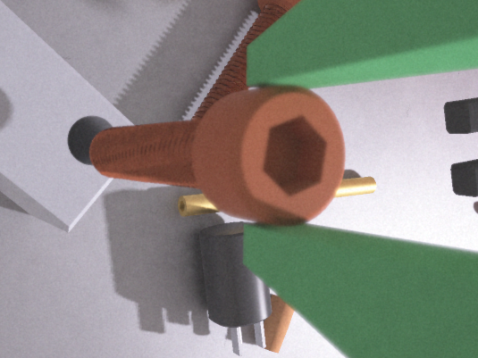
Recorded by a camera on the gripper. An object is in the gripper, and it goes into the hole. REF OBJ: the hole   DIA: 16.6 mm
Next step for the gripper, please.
Move the object 3.9 mm up in the image and 1.5 mm toward the camera. Then push it straight in.
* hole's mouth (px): [92, 140]
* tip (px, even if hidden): [113, 152]
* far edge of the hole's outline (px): [116, 140]
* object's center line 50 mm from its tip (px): [181, 153]
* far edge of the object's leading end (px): [135, 152]
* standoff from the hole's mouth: 16.8 mm
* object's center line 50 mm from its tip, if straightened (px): [181, 153]
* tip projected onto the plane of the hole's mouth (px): [97, 152]
